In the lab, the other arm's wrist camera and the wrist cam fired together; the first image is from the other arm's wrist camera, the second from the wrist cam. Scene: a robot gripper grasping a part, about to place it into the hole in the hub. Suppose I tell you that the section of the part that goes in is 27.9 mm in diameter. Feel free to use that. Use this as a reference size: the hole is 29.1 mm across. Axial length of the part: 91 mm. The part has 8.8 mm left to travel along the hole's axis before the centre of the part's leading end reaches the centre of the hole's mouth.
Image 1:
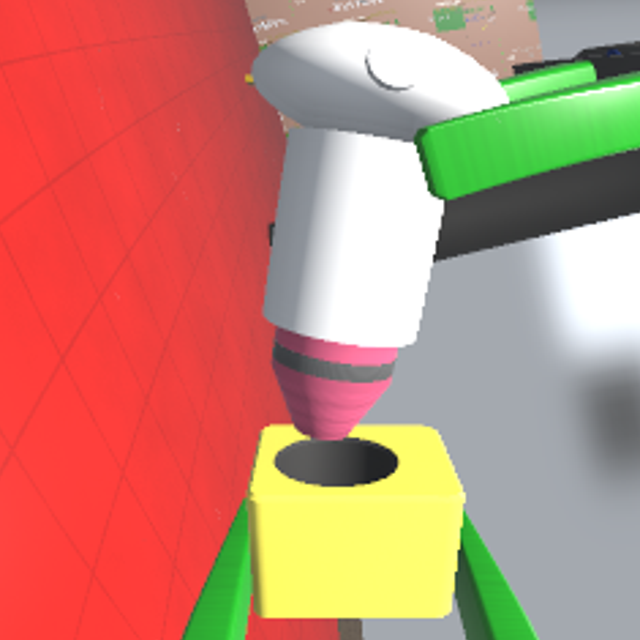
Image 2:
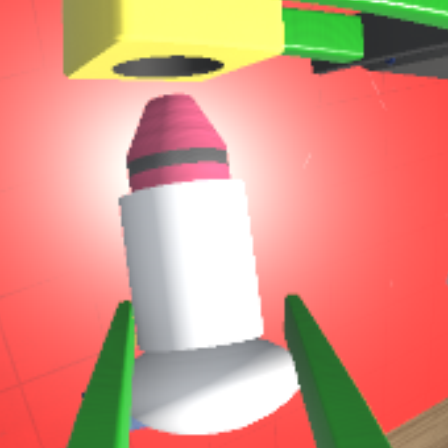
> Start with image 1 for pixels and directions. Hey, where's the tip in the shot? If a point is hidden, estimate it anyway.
(321,428)
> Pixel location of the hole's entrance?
(336,459)
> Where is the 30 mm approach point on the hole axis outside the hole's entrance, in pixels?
(337,340)
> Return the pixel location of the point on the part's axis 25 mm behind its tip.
(338,328)
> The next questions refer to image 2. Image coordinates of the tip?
(169,100)
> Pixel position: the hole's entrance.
(167,67)
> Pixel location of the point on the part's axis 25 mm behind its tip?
(180,187)
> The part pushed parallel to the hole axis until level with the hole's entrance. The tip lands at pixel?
(168,70)
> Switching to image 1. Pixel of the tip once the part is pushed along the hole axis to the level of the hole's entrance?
(321,462)
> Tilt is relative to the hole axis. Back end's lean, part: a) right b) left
a
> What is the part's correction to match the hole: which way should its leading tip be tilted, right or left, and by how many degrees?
Right, 9.0 degrees
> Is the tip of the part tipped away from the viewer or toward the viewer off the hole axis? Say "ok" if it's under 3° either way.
ok
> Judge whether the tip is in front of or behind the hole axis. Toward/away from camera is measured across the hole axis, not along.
In front
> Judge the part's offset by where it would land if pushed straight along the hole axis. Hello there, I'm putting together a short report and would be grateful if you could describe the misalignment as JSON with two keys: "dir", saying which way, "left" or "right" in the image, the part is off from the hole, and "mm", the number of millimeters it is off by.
{"dir": "left", "mm": 4}
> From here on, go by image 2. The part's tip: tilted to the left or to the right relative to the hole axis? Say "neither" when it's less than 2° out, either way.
Left
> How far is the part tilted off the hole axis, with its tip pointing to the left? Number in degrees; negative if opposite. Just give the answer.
5.1
